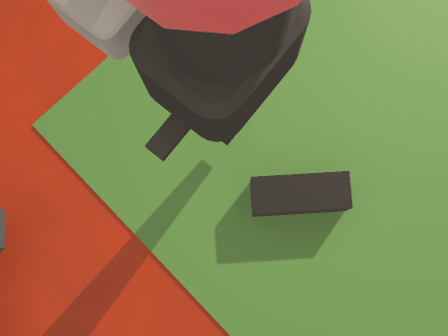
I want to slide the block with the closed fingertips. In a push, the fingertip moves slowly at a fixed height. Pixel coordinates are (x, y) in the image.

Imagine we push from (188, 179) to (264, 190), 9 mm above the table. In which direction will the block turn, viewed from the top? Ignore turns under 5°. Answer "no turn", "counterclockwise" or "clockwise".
no turn
